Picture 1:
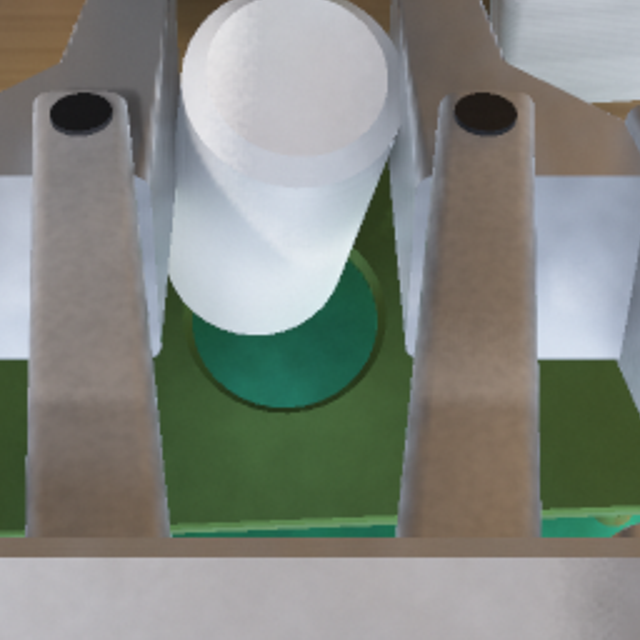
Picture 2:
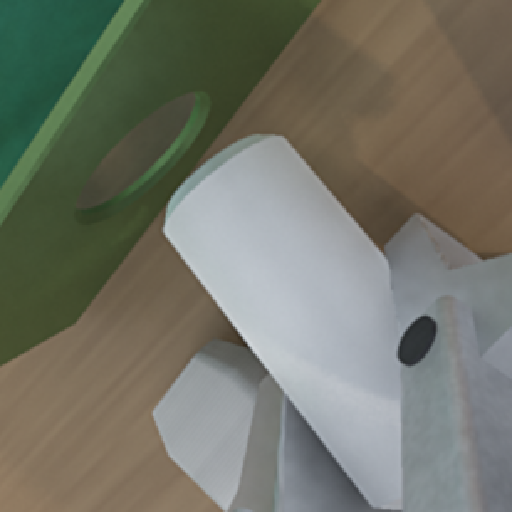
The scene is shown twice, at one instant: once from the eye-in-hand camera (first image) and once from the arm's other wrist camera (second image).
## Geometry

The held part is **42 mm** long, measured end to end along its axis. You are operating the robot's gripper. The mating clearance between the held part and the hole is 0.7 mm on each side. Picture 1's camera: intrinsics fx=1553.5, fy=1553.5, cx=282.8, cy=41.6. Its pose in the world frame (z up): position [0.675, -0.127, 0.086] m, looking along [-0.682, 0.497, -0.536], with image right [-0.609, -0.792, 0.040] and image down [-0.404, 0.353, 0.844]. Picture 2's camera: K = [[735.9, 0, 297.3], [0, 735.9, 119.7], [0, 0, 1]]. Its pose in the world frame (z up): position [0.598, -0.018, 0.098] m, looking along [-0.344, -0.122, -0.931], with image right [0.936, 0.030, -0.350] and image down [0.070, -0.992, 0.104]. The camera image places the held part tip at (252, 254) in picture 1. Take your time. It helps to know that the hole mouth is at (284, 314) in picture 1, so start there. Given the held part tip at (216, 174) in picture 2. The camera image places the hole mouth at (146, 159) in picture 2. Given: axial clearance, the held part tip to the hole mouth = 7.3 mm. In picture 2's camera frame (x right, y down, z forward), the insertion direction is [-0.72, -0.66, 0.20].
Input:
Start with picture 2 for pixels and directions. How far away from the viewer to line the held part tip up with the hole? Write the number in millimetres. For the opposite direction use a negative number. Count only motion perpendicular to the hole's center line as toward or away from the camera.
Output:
-1.9

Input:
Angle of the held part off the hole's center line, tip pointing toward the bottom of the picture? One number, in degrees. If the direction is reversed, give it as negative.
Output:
-7

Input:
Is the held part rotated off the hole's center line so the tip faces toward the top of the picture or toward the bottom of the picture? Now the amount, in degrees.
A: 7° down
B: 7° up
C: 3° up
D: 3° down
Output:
B

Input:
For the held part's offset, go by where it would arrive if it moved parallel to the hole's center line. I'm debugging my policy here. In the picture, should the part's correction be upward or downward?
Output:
Downward

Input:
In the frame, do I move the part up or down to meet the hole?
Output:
down

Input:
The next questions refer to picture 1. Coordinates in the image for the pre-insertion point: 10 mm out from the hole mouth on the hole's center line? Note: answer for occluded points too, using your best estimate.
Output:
(284, 276)

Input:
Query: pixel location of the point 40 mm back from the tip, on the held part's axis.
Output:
(295, 82)

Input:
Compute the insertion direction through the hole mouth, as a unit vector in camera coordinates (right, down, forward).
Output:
[0.00, 0.54, 0.84]

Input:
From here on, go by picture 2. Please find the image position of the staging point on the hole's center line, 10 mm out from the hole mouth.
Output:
(203, 215)

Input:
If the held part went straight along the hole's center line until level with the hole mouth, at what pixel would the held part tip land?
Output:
(176, 135)

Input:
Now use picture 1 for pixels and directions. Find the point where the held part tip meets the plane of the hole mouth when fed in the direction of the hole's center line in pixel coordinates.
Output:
(253, 282)

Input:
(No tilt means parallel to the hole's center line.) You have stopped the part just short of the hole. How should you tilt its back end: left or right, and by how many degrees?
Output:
Left, 6°

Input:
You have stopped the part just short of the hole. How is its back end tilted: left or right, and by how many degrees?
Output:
Right, 6°
